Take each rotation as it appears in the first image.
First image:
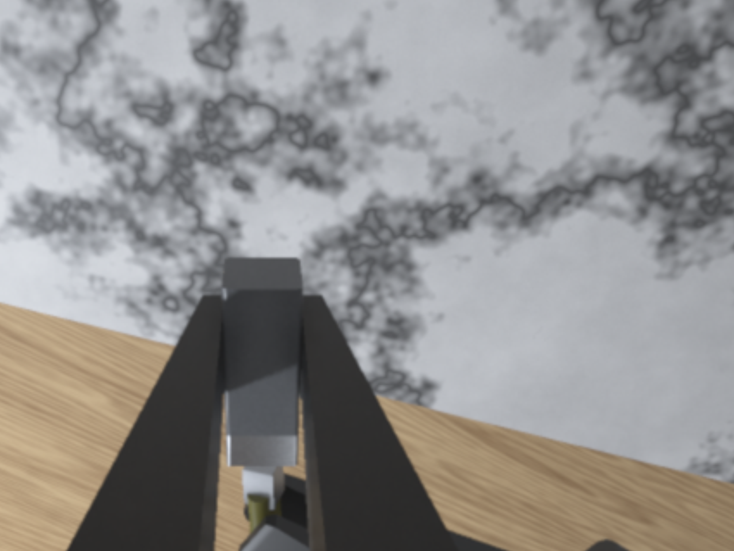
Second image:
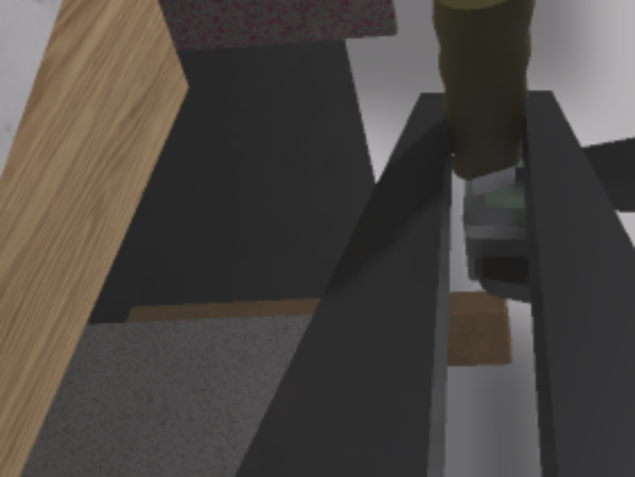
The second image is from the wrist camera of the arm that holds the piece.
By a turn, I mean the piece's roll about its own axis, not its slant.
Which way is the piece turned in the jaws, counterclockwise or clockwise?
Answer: clockwise
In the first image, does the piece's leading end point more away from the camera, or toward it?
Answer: toward
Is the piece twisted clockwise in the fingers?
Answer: yes
